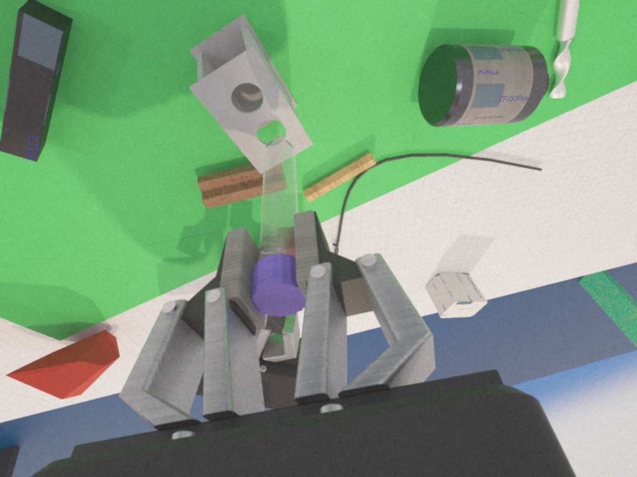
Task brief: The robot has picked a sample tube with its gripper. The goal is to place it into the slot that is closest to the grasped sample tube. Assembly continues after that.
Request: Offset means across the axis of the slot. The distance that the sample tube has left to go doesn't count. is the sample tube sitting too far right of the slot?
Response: yes
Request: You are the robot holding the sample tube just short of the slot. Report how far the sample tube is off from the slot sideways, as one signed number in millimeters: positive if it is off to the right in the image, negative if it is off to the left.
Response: +3.3 mm
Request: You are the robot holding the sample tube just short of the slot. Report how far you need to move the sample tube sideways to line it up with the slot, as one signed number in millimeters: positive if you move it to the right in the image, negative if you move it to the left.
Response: -3.3 mm
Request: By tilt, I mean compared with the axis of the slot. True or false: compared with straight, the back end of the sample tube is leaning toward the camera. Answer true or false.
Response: true
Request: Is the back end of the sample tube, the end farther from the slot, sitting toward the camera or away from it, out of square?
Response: Toward the camera
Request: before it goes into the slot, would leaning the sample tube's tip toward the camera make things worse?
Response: no
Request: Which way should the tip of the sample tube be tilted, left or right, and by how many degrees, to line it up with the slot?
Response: Left, 8.6 degrees
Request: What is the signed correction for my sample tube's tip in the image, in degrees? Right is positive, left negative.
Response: -8.6°
